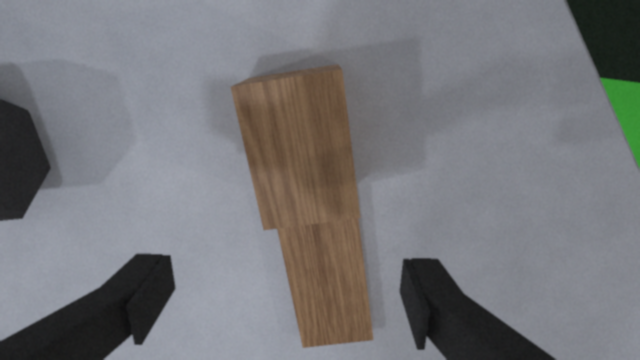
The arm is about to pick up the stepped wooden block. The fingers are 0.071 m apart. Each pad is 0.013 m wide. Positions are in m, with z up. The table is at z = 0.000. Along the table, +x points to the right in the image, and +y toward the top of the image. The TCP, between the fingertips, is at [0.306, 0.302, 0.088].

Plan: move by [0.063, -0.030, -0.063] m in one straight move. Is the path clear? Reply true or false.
true
